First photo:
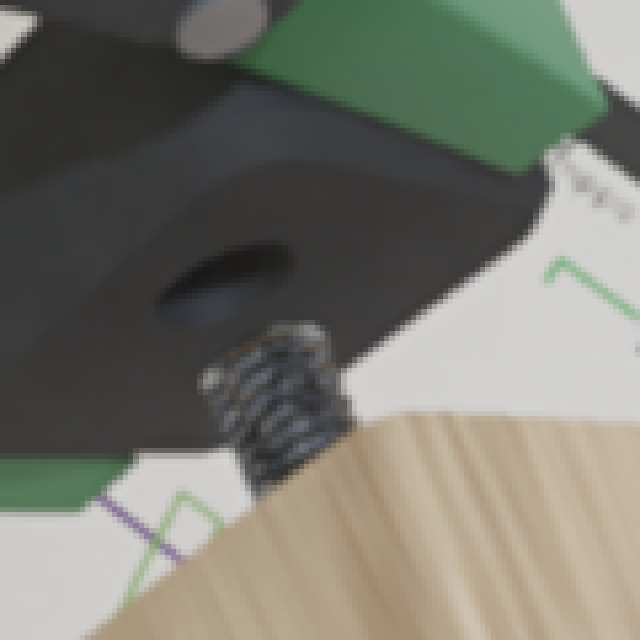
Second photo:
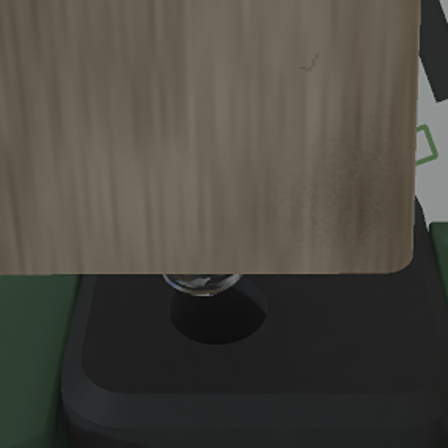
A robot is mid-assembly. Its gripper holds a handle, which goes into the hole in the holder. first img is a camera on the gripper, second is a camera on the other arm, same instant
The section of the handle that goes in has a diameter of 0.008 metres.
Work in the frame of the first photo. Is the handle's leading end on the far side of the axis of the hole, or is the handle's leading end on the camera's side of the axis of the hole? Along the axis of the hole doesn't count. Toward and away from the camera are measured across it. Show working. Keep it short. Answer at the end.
The first photo: tip at [261, 356], hole at [225, 286]
The second photo: tip at [202, 268], hole at [218, 307]
Let g be the gap along the axis, d the offset away from the first photo's camera, and s the offset to the right in the first photo
s ≈ 0.3 mm
In the first photo it looks 4.8 mm out along the axis: 0.91 g + 0.41 d = 4.8
In the second photo it looks -1.3 mm across the axis (right is positive): 0.6 d - 0.8 s = -1.3
Solving: g = 6.1 mm, d = -1.8 mm
So: Camera's side
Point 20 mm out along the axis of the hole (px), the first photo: [348, 570]
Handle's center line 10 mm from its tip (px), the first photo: [324, 500]
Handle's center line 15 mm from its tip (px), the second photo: [198, 133]
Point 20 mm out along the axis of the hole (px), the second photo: [214, 134]
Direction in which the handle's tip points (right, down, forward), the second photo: [0.00, 0.89, 0.45]
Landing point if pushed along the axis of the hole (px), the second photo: [204, 317]
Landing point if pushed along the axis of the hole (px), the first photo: [225, 273]
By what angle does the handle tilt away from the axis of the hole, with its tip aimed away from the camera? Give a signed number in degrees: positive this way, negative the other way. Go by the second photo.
0
